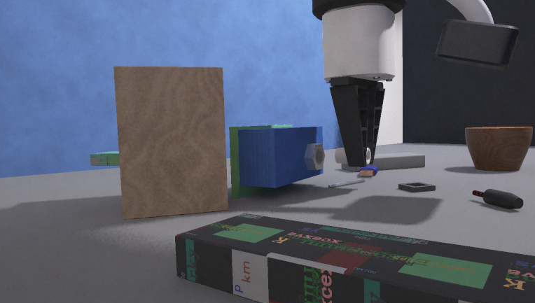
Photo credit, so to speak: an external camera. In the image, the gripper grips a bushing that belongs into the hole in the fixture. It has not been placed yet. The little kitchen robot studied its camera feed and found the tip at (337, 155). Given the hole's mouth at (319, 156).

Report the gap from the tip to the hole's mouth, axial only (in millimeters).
12

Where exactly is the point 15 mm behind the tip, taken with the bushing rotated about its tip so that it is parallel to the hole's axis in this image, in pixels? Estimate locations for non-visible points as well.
(355, 155)

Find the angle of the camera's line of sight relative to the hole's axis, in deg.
66

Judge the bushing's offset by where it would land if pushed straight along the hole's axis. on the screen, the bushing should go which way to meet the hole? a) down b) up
a

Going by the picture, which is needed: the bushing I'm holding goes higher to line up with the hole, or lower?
lower

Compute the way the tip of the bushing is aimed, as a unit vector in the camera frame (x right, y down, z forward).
[-0.85, -0.02, 0.53]

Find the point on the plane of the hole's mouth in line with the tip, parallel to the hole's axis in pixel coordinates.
(324, 155)

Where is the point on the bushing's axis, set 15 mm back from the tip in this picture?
(355, 155)

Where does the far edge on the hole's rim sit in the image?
(322, 156)

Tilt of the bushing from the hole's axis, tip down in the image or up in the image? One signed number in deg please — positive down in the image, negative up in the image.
0

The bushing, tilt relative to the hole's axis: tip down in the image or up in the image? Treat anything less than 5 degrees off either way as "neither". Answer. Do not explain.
neither

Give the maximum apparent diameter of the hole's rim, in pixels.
16

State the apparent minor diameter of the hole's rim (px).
7

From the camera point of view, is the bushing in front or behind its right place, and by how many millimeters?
Behind, 11 mm

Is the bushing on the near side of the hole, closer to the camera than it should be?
No

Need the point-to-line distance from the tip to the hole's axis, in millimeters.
11
